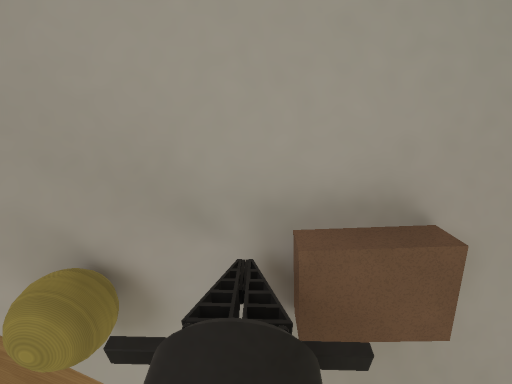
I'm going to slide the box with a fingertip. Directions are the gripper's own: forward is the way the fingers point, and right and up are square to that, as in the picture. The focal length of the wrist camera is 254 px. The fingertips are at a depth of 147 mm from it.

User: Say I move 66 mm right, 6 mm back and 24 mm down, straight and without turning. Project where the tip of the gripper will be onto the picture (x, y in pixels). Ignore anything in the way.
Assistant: [356, 304]

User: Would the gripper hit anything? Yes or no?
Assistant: Yes
